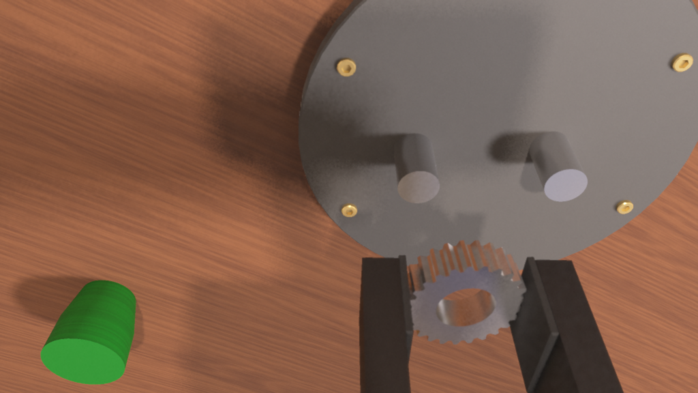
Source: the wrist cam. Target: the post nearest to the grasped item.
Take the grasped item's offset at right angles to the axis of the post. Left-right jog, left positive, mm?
6 mm
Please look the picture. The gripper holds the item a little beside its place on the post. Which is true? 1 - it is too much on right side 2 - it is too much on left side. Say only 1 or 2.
1
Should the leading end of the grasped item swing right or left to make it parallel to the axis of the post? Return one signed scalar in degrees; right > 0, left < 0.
4
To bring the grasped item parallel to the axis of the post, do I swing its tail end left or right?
Left
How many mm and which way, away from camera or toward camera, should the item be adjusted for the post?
1 mm away from the camera.
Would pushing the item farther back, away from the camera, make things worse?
No
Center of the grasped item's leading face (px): (458, 281)
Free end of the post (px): (418, 187)
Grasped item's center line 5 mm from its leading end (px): (463, 299)
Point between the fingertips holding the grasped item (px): (459, 287)
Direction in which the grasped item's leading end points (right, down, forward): [-0.07, -0.65, 0.75]
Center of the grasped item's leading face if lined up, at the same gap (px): (433, 289)
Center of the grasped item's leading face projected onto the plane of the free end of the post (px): (439, 180)
